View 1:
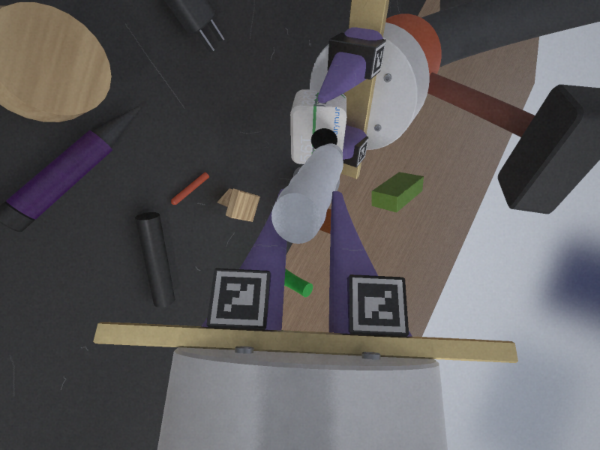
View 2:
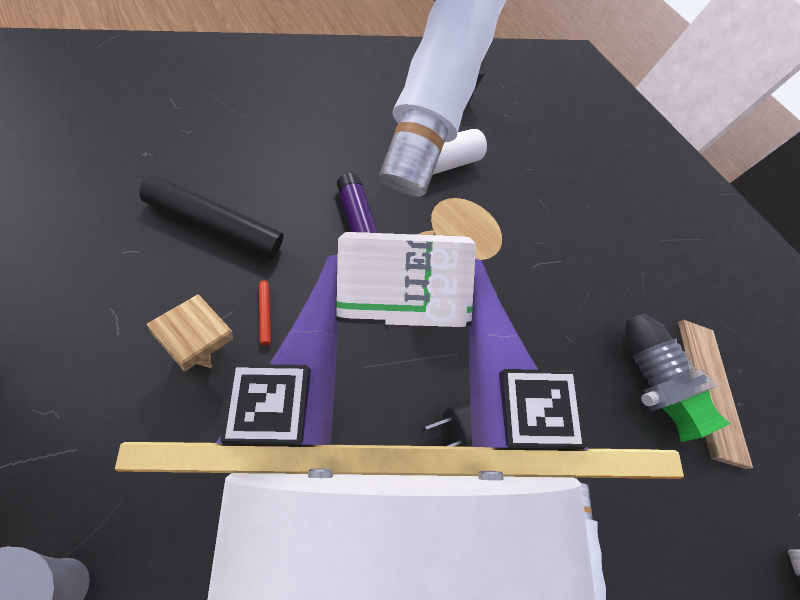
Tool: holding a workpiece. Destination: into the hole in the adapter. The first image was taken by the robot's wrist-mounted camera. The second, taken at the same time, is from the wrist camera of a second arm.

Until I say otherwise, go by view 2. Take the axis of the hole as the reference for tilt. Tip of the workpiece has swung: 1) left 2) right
1
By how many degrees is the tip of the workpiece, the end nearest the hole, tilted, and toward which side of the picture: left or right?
18° to the left
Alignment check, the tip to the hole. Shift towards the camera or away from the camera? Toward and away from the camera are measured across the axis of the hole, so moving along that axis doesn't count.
Away
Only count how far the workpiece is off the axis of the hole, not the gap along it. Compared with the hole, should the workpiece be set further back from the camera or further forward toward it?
Further back
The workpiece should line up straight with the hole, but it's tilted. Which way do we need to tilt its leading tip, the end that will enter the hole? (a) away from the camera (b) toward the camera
a
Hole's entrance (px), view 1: [324, 140]
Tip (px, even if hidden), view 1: [330, 155]
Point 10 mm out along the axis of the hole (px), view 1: [323, 150]
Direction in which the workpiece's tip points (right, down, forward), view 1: [0.22, -0.44, 0.87]
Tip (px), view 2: [401, 185]
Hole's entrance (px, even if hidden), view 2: [404, 236]
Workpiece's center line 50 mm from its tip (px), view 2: [465, 14]
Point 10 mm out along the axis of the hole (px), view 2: [406, 200]
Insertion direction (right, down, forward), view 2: [-0.04, 0.99, 0.10]
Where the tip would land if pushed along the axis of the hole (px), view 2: [399, 235]
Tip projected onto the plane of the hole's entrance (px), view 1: [331, 143]
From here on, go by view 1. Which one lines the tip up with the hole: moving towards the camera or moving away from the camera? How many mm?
Towards, 1 mm
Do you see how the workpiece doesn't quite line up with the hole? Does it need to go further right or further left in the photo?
It needs to go further left.
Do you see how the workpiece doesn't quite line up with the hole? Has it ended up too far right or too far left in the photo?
It's ended up too far right.
